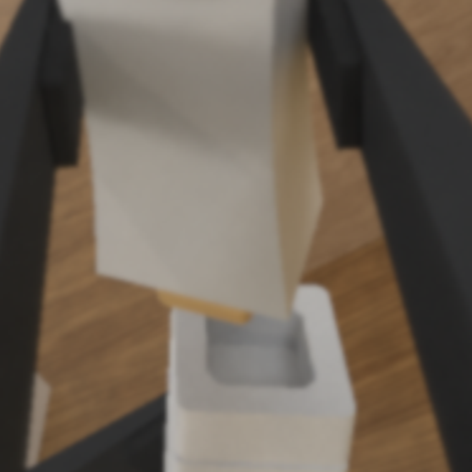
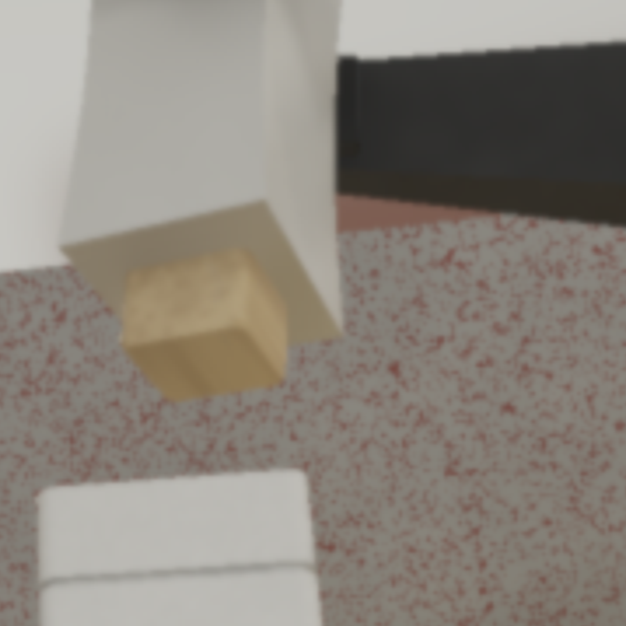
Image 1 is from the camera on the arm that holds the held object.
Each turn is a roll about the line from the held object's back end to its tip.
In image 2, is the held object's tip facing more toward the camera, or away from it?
Toward
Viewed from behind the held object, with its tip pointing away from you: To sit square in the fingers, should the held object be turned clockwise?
No
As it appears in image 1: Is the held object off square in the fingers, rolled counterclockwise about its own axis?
No
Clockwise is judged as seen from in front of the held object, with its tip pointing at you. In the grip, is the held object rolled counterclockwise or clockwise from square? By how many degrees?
Counterclockwise, 21°
